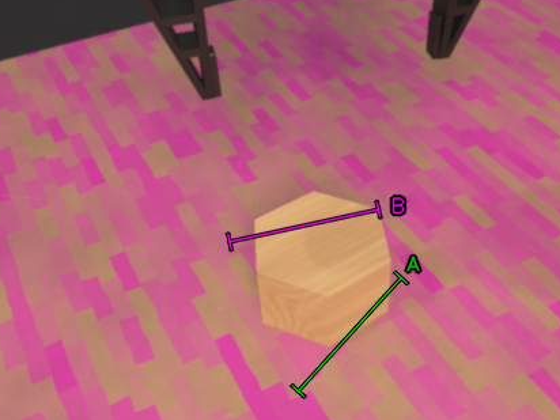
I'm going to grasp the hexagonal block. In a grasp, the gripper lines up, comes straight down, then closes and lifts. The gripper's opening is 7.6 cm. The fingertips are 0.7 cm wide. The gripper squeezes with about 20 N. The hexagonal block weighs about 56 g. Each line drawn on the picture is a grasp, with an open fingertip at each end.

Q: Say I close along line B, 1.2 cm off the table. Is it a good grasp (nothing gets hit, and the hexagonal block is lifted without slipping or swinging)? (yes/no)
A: no
